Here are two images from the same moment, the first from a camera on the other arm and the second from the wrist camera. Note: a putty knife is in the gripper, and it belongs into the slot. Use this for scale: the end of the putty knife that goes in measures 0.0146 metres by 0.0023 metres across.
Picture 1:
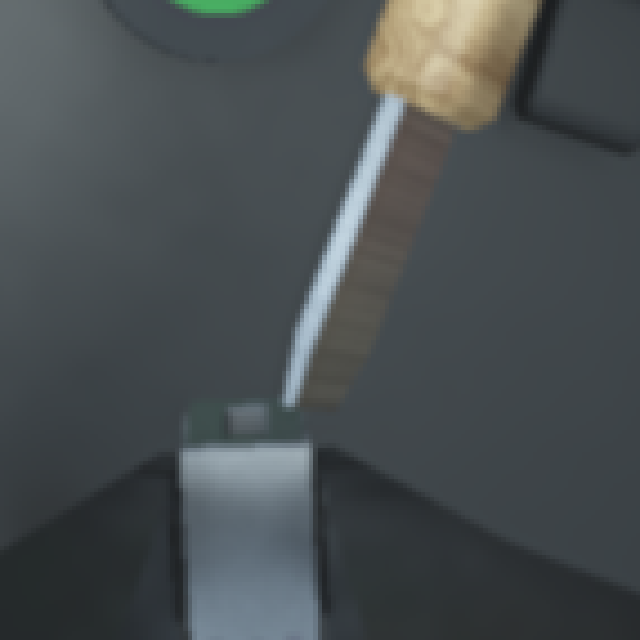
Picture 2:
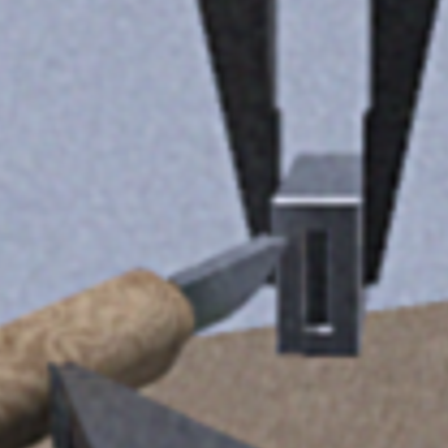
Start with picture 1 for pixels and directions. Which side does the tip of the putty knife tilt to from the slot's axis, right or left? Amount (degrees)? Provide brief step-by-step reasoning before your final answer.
Tip at [310, 407]
30 mm back along its center line: [406, 155]
If it were straight, that would be at [299, 135]
The difference has a component of 106.8 px right
At about 9.16 px/mm, that's 106.8 / 9.16 = 11.7 mm
Its back end leans asin(11.7 / 30) = 23° that way, so its tip points left
Final answer: Left, 23°

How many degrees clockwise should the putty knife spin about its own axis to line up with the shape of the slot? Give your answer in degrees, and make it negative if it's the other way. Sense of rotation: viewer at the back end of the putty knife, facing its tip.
-31

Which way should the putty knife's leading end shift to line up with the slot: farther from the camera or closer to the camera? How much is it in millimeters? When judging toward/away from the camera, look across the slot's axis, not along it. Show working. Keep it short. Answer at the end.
Picture 1: tip at [310, 407], slot at [245, 420]
Picture 2: tip at [270, 265], slot at [317, 279]
Let g be the gap along the axis, d the offset away from picture 1's camera, and s the offset to the right in picture 1
s ≈ 7.4 mm
In picture 1 it looks 1.1 mm out along the axis: 0.98 g + 0.2 d = 1.1
In picture 2 it looks -0.2 mm out along the axis: 0.23 g + 0.94 d + 0.25 s = -0.2
Solving: g = 1.6 mm, d = -2.6 mm
Final answer: Farther, 2.6 mm
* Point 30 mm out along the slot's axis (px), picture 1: [231, 152]
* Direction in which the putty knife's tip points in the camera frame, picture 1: [-0.37, 0.92, 0.16]
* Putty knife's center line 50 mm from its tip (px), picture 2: [94, 349]
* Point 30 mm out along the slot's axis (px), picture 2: [303, 326]
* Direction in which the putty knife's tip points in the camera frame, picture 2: [0.52, -0.30, 0.80]
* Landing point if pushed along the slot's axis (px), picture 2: [271, 262]
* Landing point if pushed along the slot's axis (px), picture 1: [310, 422]

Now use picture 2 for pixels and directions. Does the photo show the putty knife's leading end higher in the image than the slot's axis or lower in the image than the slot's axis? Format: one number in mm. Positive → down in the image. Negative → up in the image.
-2.5

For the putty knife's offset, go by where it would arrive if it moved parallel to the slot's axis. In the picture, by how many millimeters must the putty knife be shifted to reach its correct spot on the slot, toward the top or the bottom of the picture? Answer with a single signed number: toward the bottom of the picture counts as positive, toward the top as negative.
+2.5 mm
